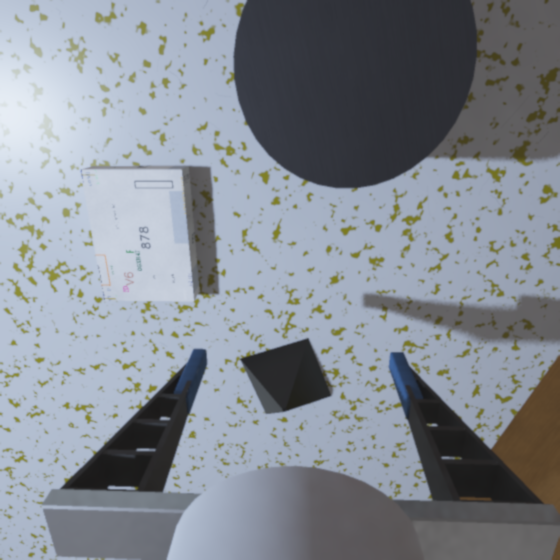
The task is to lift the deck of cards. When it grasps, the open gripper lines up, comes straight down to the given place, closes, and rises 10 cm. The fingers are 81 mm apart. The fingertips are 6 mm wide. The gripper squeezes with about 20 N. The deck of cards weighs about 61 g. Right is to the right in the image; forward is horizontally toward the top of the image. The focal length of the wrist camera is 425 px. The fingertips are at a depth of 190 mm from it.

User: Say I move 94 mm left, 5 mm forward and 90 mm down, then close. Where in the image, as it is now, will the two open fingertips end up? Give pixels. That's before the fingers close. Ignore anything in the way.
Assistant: [91, 271] and [215, 273]

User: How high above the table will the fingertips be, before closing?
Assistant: 4 mm

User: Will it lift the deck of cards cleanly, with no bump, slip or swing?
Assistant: Yes

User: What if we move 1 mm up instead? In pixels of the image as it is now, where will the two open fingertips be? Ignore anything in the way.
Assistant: [206, 358] and [389, 361]

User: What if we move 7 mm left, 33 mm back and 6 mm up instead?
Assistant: [195, 425] and [370, 429]

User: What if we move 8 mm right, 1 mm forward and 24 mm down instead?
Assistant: [231, 328] and [395, 331]

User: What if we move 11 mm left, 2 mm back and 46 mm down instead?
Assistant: [205, 314] and [352, 316]

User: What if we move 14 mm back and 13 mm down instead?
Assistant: [214, 366] and [381, 369]

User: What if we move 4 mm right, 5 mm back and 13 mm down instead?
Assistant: [221, 351] and [390, 354]

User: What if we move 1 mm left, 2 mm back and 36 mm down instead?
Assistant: [219, 322] and [373, 324]

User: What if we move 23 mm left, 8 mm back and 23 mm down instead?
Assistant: [172, 344] and [332, 347]
